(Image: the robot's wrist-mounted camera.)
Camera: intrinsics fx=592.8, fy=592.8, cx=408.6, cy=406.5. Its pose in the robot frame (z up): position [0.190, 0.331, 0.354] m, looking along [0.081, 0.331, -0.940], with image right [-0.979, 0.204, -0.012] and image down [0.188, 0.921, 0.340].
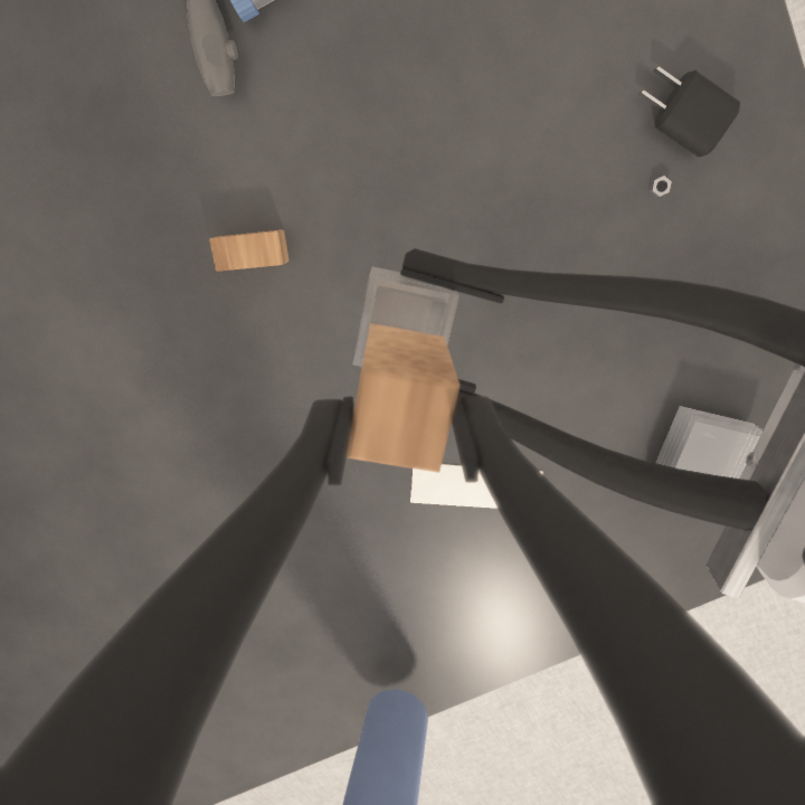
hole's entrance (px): (404, 330)
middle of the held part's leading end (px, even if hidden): (400, 364)
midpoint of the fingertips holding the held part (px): (401, 404)
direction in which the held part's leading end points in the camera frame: [-0.02, -0.35, 0.94]
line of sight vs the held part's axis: 16.3 degrees
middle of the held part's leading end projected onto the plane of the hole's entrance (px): (400, 343)
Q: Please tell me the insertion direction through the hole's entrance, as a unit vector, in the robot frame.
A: [0.03, -0.02, -1.00]
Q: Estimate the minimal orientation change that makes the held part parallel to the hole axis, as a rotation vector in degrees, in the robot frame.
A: [0, 0, 0]
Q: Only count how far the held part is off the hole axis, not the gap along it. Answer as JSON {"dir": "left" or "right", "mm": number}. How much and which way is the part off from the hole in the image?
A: {"dir": "left", "mm": 1.3}
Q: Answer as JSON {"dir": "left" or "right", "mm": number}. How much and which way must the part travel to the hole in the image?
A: {"dir": "right", "mm": 1.3}
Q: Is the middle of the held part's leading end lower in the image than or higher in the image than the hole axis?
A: lower
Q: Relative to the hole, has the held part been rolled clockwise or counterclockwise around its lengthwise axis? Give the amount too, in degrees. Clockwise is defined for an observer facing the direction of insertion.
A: 1.1 degrees counterclockwise
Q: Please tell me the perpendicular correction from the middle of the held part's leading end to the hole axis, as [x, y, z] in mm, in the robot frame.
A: [-2.0, -3.3, 0.0]
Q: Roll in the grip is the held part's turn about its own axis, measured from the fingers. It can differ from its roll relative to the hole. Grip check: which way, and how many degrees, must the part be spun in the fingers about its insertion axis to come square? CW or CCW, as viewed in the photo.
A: CCW 11.6°
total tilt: 0.0 degrees
